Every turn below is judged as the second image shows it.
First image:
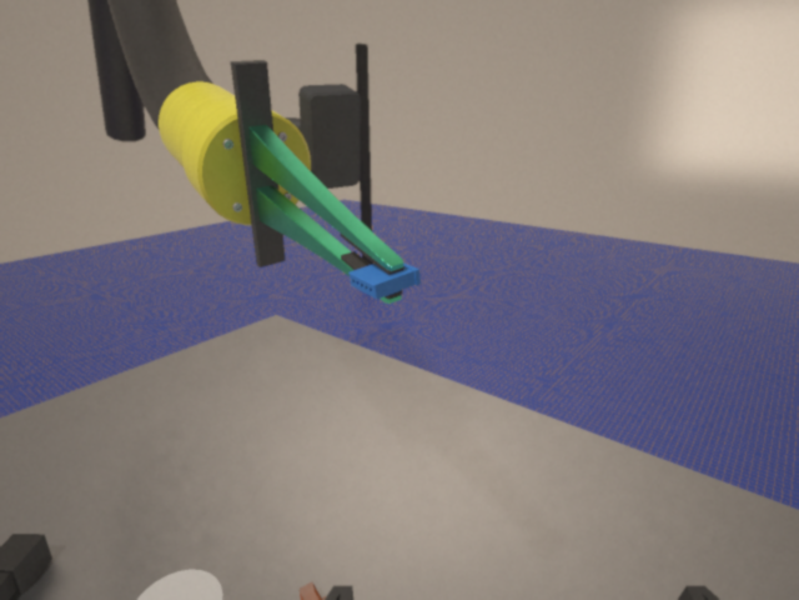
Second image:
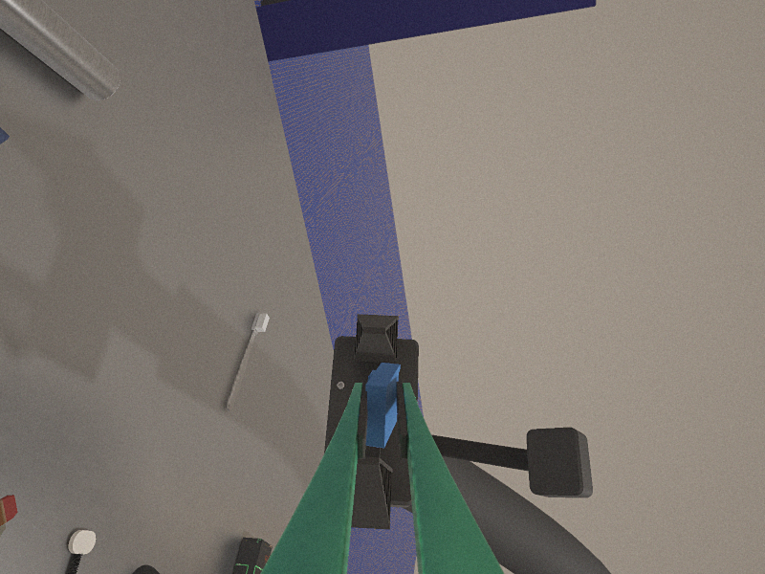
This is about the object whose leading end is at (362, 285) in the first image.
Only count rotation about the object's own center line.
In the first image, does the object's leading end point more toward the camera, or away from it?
toward
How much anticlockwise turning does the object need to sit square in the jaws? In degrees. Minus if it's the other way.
13.0
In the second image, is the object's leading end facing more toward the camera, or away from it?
away
